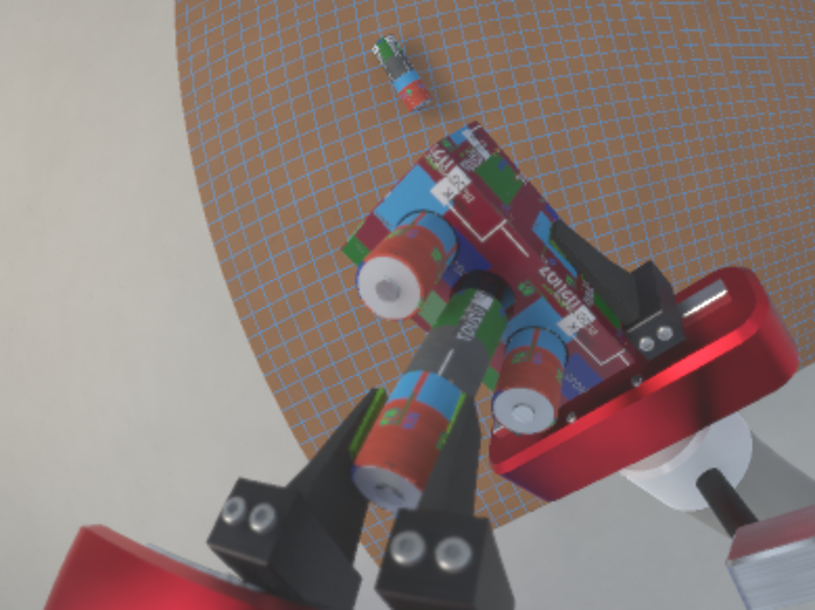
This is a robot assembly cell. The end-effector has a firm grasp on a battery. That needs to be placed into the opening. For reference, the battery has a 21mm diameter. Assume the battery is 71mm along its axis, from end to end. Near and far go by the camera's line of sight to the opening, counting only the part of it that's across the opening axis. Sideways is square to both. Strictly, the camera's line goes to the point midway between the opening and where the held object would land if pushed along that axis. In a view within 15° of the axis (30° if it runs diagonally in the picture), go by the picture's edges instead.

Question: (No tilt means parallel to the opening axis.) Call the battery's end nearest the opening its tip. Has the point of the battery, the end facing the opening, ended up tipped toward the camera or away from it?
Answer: Toward the camera
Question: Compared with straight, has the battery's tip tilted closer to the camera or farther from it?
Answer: Closer to the camera.
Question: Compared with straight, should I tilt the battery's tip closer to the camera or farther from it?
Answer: Farther from the camera.
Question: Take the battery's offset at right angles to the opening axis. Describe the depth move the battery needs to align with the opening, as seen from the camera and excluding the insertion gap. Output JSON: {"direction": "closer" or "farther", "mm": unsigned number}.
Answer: {"direction": "closer", "mm": 2.7}
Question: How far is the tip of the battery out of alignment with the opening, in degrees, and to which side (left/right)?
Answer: 3.1 degrees, right
